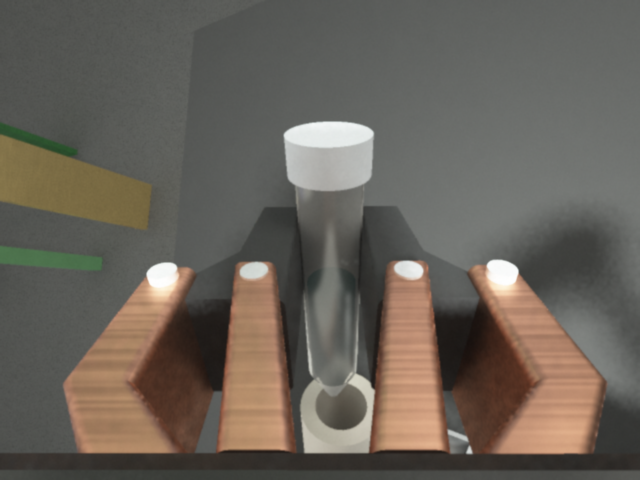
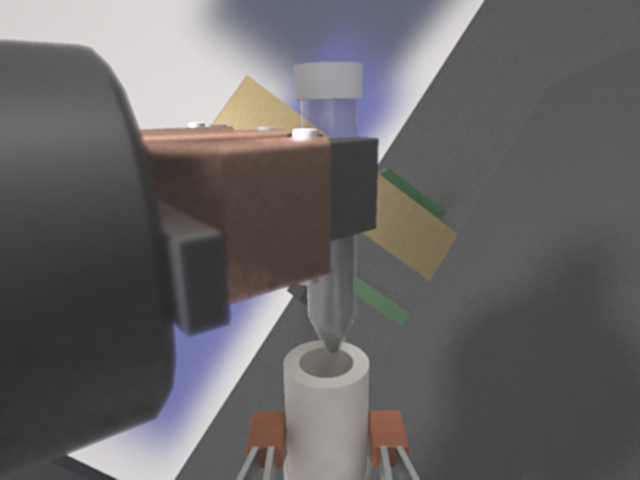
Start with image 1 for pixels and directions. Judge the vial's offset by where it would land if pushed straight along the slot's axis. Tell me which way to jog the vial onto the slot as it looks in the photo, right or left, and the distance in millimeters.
Right, 2.6 millimeters

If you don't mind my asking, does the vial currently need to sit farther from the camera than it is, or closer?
closer
